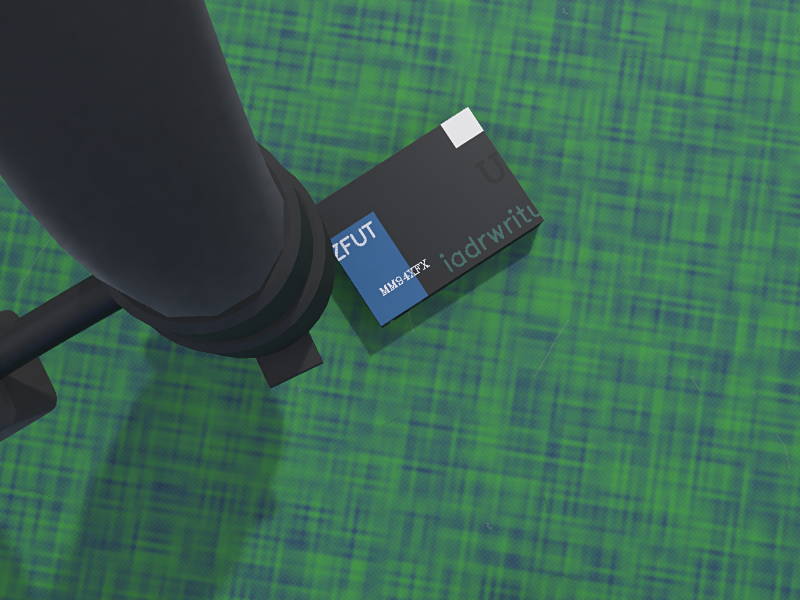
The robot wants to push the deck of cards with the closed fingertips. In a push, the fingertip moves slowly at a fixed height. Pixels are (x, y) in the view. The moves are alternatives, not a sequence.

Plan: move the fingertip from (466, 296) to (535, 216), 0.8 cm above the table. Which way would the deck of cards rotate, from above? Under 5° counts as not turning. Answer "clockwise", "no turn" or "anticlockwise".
anticlockwise

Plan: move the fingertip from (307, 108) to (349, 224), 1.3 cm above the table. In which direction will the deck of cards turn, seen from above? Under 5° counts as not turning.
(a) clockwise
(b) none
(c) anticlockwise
c

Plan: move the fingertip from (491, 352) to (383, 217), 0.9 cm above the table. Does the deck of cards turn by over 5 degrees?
Yes

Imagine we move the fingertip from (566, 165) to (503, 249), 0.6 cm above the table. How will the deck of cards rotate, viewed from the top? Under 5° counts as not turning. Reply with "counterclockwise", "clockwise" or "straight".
clockwise

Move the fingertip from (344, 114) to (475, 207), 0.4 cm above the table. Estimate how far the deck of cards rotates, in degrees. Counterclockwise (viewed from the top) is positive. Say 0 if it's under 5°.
-41

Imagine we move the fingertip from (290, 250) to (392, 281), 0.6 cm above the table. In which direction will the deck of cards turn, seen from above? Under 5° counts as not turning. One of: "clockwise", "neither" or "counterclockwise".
counterclockwise

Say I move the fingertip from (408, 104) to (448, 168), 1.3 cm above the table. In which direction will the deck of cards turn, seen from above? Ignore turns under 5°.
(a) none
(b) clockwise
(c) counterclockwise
b

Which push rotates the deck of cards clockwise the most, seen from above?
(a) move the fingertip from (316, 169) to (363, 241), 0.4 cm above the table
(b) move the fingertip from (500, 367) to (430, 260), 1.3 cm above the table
(b)

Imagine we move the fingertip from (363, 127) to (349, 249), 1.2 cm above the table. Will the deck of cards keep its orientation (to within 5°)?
No

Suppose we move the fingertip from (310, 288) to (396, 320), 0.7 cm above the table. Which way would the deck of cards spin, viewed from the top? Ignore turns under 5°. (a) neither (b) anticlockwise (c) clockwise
b
